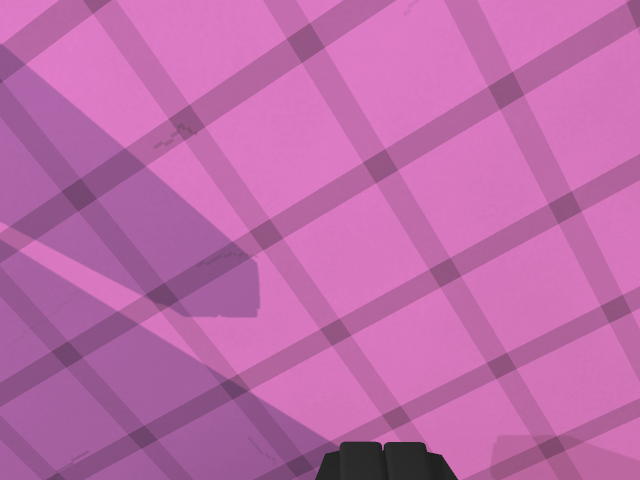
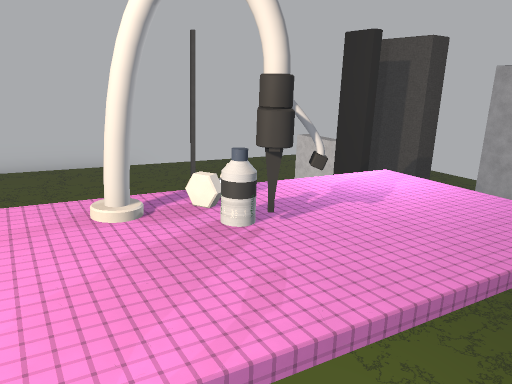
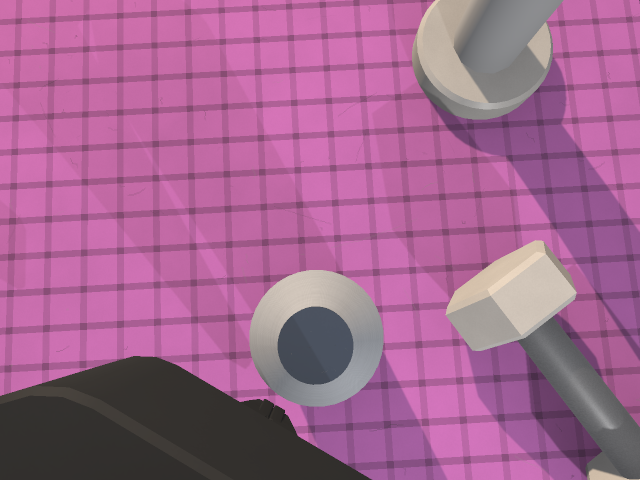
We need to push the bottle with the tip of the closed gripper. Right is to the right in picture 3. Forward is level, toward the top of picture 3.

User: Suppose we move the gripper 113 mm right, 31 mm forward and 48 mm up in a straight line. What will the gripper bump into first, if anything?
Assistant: The bottle
